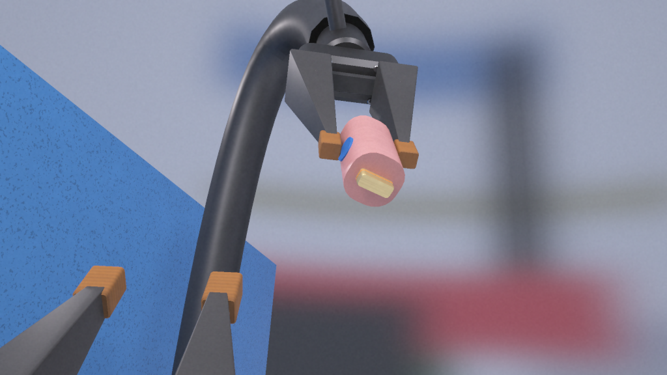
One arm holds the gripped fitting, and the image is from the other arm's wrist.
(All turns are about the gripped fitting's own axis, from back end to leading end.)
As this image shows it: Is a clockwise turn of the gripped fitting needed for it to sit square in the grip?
No
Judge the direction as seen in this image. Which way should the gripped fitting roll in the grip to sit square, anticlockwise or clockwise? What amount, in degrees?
Anticlockwise, 19.7 deg
